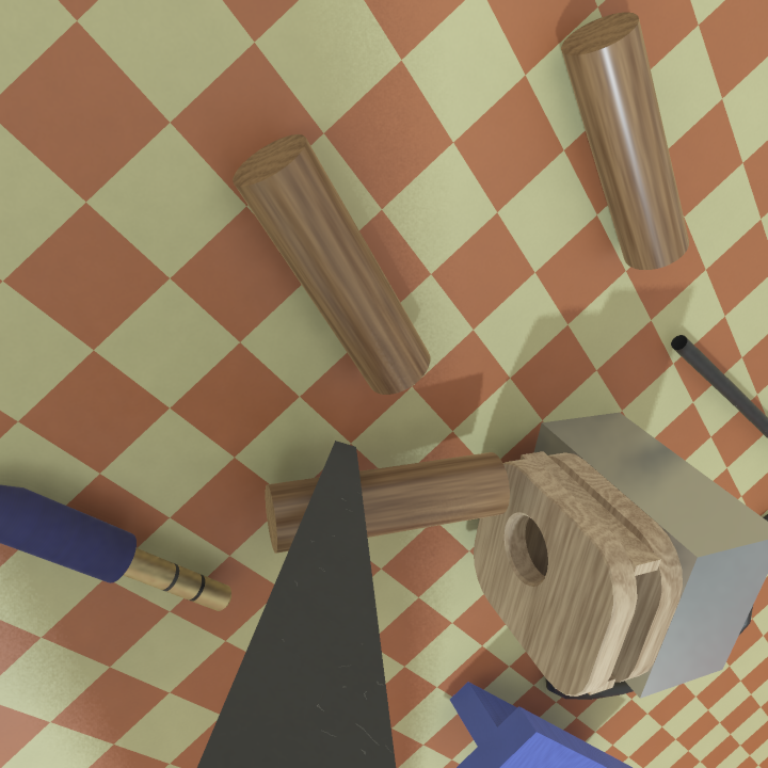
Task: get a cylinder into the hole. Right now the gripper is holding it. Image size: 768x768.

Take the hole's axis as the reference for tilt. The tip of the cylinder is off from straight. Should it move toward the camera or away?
away
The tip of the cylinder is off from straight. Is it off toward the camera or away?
toward
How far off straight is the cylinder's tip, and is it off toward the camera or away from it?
8°, toward the camera
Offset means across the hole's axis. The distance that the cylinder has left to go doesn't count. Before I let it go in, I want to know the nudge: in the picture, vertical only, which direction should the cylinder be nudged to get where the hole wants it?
Down
